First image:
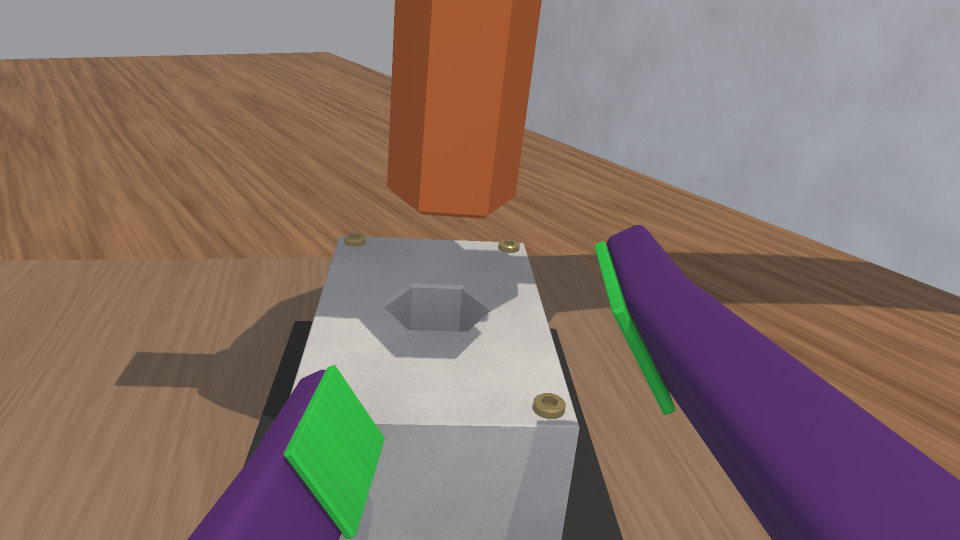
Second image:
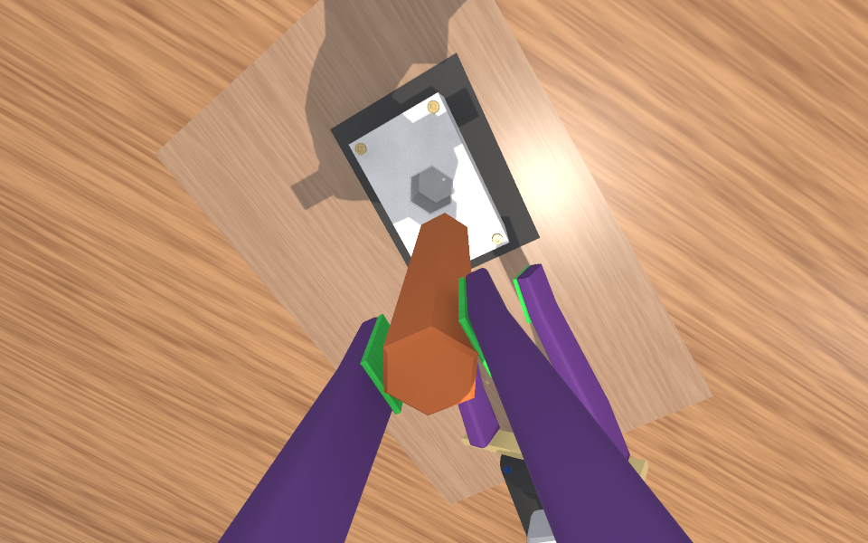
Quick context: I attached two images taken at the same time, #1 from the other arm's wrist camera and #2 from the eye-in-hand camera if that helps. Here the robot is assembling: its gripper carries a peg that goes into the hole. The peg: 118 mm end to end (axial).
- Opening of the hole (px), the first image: (437, 306)
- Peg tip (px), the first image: (451, 196)
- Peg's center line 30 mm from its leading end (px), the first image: (464, 51)
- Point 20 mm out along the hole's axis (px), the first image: (441, 235)
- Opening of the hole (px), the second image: (430, 190)
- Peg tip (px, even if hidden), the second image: (443, 237)
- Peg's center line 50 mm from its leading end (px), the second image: (439, 274)
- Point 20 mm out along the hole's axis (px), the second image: (426, 196)
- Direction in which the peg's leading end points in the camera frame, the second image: [0.06, -0.38, 0.92]
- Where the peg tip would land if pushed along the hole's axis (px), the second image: (448, 221)
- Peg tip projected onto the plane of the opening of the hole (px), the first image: (442, 348)
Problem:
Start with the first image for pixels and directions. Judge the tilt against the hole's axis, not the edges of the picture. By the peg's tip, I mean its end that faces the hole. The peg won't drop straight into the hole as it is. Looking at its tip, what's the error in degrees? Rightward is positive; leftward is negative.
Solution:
-1.6°
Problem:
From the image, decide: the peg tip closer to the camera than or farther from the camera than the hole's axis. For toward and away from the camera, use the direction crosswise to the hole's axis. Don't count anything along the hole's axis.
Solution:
Closer
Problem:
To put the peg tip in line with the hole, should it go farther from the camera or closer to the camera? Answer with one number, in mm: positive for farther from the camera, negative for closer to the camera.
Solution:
+21.2
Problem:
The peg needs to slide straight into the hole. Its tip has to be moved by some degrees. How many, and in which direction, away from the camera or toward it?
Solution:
2.8 degrees, toward the camera.
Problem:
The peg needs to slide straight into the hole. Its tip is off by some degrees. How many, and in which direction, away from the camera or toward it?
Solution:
2.8 degrees, away from the camera.
